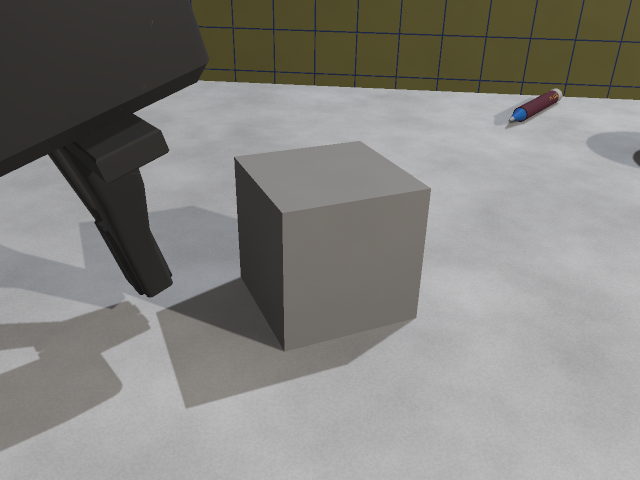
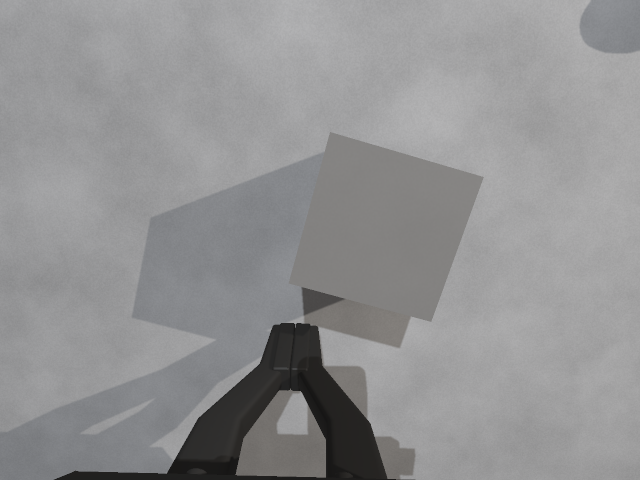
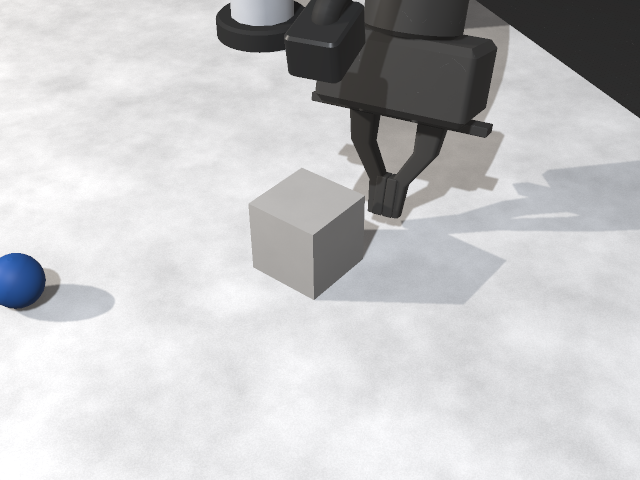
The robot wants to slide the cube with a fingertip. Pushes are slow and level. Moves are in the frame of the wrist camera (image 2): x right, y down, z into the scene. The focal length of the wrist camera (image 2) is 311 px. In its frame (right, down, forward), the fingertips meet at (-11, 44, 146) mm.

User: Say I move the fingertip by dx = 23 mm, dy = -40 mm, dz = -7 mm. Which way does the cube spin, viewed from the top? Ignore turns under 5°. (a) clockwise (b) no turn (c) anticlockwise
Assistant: b

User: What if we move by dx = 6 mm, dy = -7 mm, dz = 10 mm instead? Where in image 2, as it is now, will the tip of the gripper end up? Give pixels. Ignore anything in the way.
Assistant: (308, 313)
